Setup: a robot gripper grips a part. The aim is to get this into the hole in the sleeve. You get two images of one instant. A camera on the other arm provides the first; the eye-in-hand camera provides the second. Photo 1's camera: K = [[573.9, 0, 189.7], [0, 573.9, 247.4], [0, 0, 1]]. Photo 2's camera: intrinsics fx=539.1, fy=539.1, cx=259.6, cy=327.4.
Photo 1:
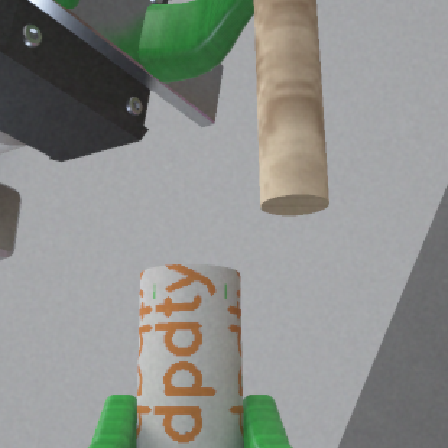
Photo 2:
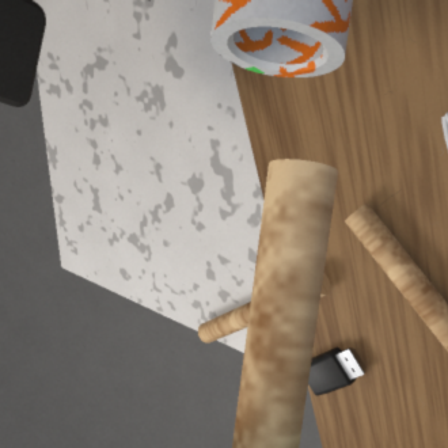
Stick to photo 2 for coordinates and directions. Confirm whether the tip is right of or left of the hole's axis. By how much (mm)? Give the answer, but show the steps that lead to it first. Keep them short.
Tip at [303, 168], hole at [277, 51]
Gap along the axis ≈ 11.0 mm
Pushed straight in, it lands at [312, 101]
Its miss has a component of 40.6 px right
Scale that way ≈ 6.59 px/mm
Offset = 40.6 / 6.59 = 6.2 mm
Answer: 6.2 mm right
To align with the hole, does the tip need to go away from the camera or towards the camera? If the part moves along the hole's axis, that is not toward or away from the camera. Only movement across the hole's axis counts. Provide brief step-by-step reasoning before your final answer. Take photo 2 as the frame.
Photo 2: tip at [303, 168], hole at [277, 51]
Photo 1: tip at [294, 205], hole at [190, 275]
Let g be the gap along the axis, d the offset away from photo 2's camera, and s the offset to the right in photo 2
s ≈ 6.2 mm
In photo 2 it looks 17.0 mm out along the axis: 0.93 g + 0.37 d - 0.02 s = 17.0
In photo 1 it looks 18.3 mm across the axis (right is positive): 0.78 d + 0.62 s = 18.3
Solving: g = 11.0 mm, d = 18.5 mm
Answer: Towards
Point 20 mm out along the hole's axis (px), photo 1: [190, 171]
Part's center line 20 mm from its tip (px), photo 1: [289, 102]
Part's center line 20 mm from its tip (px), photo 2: [287, 284]
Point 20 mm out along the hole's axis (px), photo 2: [258, 200]
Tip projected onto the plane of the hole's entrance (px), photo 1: [297, 267]
